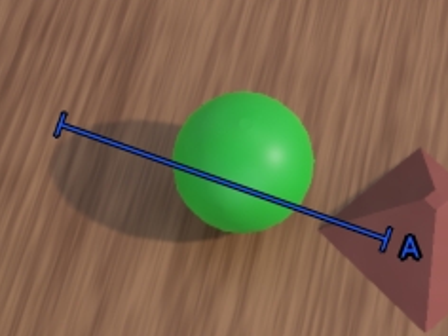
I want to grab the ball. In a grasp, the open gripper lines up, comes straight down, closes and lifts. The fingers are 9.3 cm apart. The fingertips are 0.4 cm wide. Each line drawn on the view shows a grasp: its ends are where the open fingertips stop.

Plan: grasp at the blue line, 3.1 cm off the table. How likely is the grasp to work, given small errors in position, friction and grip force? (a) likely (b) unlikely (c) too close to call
b
